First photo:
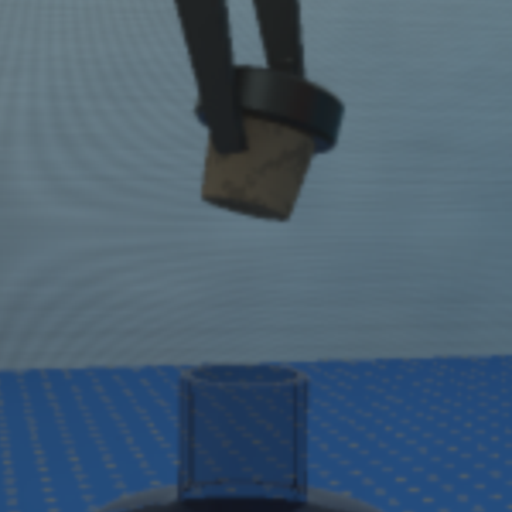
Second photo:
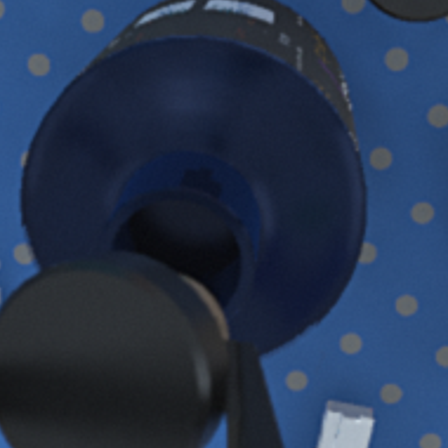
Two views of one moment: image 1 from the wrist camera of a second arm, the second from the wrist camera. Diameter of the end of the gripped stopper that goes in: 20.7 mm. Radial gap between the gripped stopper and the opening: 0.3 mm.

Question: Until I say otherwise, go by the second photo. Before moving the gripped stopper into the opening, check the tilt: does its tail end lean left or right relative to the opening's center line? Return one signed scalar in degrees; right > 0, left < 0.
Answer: -16.6
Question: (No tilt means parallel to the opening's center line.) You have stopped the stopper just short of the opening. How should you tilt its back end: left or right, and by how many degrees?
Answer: Right, 16.6°
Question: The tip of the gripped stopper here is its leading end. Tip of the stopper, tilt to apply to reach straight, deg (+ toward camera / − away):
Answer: 3.0°
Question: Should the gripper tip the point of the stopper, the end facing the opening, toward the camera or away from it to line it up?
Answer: Toward the camera
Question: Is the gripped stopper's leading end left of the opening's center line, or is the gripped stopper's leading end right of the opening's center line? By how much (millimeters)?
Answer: 2 mm right
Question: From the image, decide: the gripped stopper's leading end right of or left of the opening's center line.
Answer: Right
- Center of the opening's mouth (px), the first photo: [244, 374]
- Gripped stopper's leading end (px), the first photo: [245, 208]
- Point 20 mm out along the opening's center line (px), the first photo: [245, 272]
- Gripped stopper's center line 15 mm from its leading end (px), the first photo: [263, 135]
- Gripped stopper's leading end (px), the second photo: [166, 337]
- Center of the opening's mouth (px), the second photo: [175, 264]
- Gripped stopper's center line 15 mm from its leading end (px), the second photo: [122, 364]
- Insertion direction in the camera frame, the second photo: [0.08, -0.29, 0.95]
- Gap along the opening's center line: 33 mm
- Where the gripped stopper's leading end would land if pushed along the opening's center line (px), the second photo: [187, 261]
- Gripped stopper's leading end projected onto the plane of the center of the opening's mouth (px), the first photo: [242, 375]
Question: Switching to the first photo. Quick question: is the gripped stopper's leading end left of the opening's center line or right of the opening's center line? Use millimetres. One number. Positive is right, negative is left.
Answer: 0
